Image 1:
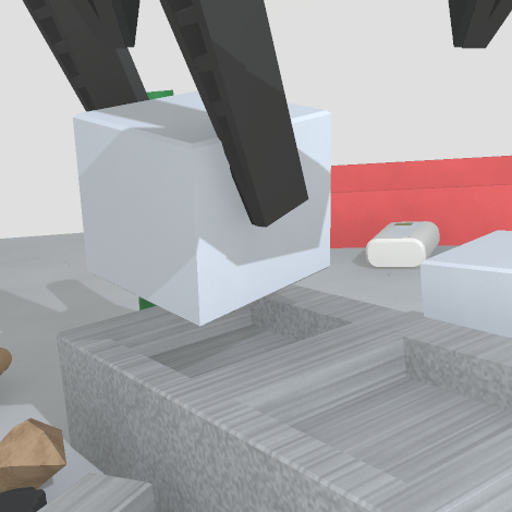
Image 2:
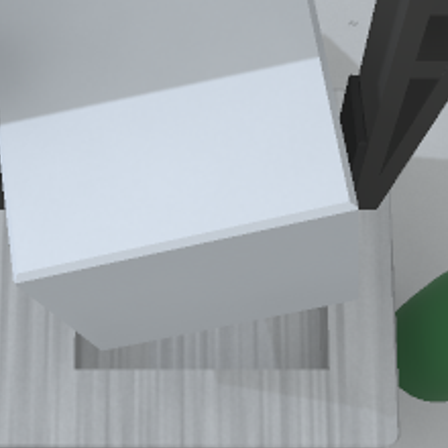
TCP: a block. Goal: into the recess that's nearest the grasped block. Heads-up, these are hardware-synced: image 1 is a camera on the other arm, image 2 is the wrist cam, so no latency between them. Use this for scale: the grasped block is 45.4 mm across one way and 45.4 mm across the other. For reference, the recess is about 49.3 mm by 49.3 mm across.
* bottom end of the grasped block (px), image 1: [209, 271]
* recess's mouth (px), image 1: [224, 328]
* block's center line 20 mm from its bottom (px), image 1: [206, 200]
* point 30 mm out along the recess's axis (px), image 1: [213, 219]
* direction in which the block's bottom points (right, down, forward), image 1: [0.01, 0.95, 0.31]
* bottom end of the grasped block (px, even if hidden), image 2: [207, 207]
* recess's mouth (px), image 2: [201, 245]
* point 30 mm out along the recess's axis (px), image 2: [205, 192]
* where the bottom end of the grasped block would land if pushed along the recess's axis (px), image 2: [204, 234]
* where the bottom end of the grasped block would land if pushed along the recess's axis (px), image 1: [215, 330]
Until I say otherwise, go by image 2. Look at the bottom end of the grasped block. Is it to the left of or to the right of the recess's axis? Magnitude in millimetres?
0.5 mm right
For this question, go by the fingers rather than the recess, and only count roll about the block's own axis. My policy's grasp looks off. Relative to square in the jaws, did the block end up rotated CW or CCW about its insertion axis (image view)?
CCW
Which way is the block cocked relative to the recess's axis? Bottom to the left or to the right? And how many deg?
11 degrees right
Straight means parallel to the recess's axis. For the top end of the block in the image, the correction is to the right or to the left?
right
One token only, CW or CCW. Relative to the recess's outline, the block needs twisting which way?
CW
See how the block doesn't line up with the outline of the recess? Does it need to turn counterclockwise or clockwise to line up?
clockwise
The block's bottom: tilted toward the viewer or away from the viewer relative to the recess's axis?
toward
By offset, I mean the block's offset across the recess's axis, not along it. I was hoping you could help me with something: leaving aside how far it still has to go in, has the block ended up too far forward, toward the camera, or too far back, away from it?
back
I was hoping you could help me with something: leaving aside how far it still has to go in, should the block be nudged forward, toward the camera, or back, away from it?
forward
